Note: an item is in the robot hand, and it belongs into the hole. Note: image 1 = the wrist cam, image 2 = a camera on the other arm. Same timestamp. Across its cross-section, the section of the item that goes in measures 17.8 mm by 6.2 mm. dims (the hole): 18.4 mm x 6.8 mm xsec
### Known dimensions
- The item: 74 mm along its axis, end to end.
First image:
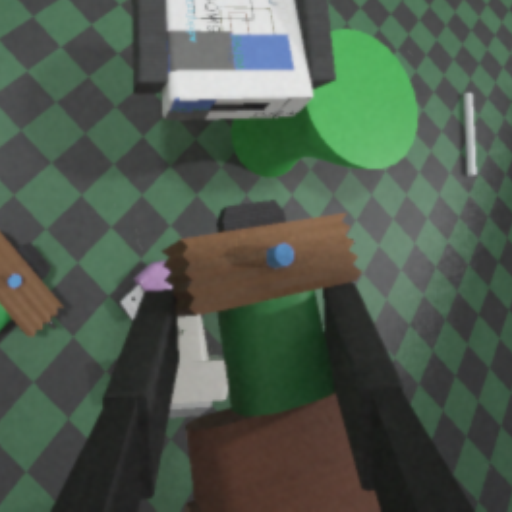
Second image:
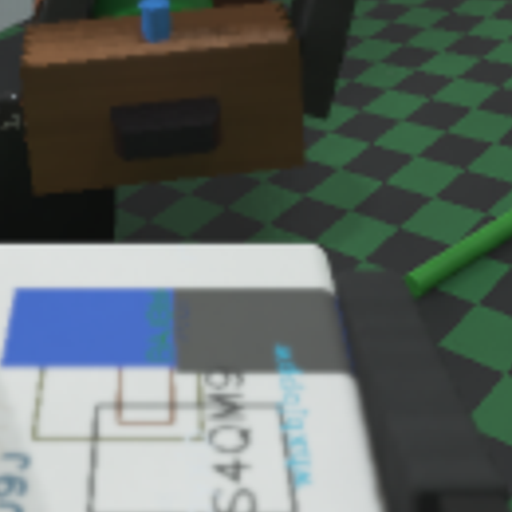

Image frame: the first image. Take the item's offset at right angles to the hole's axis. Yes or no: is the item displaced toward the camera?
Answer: Yes
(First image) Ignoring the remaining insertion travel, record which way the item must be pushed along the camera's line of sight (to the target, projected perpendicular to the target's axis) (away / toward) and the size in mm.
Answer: Away, 4.3 mm
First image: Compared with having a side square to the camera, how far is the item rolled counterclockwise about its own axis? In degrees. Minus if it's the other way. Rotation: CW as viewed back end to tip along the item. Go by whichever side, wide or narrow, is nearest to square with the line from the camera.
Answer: -22
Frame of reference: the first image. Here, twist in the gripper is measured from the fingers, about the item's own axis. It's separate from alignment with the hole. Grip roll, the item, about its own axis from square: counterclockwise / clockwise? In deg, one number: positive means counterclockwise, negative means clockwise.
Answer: -20
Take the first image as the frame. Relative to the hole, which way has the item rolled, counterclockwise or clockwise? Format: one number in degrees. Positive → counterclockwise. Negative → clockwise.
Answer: -4
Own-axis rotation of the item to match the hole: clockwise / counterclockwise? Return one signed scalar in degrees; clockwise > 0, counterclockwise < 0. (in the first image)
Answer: -4
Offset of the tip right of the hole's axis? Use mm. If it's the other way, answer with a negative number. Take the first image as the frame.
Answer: -1.0
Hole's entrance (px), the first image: (239, 107)
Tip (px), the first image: (247, 204)
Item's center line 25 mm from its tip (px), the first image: (266, 304)
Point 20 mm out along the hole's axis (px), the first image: (247, 171)
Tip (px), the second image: (168, 142)
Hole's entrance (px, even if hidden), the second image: (154, 295)
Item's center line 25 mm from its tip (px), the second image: (158, 65)
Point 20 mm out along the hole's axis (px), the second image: (154, 202)
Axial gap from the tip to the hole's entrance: 29.9 mm
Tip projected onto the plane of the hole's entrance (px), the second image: (171, 269)
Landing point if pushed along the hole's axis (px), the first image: (235, 102)
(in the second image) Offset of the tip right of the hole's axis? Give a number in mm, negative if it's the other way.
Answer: +2.3
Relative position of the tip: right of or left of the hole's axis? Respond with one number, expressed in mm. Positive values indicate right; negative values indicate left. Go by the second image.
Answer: +2.3
